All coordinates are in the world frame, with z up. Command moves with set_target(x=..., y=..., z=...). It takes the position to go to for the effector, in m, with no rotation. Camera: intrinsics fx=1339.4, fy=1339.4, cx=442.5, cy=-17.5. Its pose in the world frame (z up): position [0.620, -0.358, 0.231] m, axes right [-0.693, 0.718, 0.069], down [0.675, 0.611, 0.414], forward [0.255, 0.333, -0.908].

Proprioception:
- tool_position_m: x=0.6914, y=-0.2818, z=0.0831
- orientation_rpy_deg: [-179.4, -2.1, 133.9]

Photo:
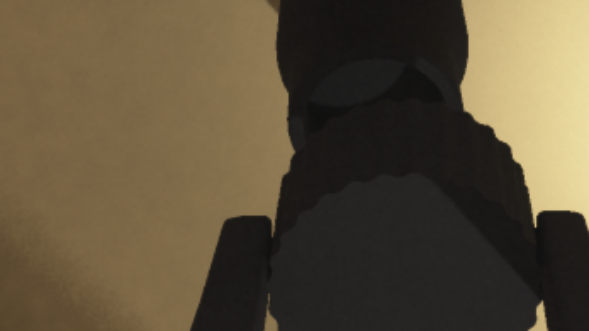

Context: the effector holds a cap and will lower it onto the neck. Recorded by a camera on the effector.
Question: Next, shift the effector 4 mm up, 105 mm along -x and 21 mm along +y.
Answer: set_target(x=0.5864, y=-0.2608, z=0.0871)
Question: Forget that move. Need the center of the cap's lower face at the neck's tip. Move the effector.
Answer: set_target(x=0.6943, y=-0.2836, z=0.0581)
